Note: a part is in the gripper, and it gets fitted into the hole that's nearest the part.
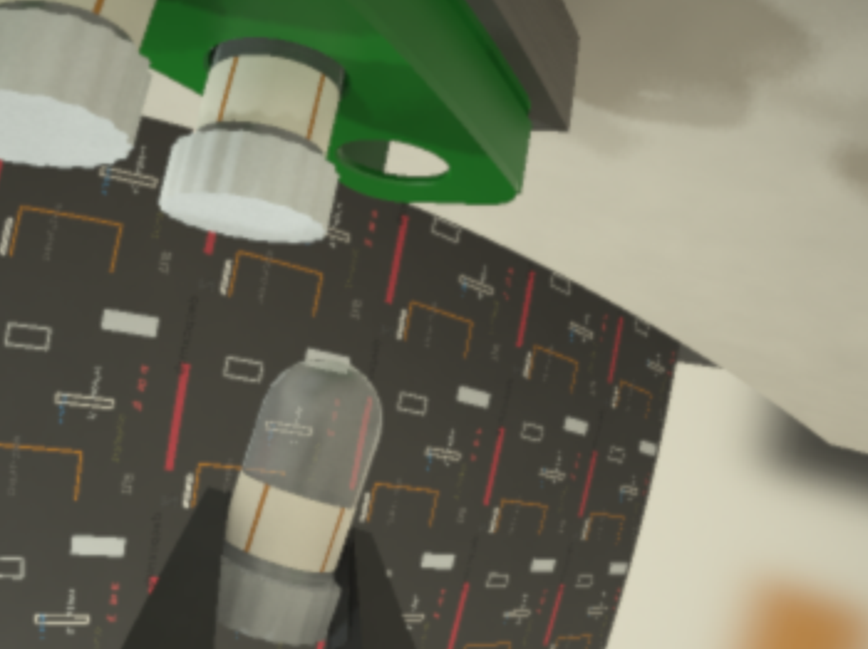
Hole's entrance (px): [392, 164]
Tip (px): [340, 362]
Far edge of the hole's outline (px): [388, 181]
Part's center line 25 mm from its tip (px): [302, 476]
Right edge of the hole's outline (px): [447, 176]
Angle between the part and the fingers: 46 degrees
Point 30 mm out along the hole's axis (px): [370, 274]
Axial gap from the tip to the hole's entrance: 54.1 mm
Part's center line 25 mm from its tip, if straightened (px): [318, 479]
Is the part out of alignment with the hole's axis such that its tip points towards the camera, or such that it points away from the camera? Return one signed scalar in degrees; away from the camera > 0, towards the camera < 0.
2
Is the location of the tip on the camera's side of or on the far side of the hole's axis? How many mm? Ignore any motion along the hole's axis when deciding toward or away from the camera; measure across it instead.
22.2 mm to the camera's side
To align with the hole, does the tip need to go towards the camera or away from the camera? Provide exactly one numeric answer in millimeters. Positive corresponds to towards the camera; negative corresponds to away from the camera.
-22.2
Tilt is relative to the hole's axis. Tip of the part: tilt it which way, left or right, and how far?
8° to the left
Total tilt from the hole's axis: 8 degrees
